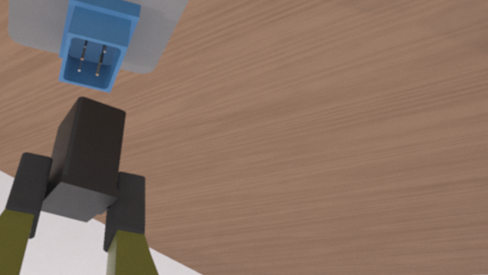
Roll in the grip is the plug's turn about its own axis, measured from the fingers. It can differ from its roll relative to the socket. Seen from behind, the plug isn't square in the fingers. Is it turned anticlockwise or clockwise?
clockwise

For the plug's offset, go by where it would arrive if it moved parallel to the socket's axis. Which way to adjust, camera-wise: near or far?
Near.

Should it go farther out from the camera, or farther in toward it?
Farther in toward the camera, 5 mm.

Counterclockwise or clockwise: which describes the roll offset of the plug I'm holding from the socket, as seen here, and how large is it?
Clockwise, 11°.

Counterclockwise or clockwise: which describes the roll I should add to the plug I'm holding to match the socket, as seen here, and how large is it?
Counterclockwise, 11°.

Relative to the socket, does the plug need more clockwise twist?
No.

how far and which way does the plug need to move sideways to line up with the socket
3 mm left
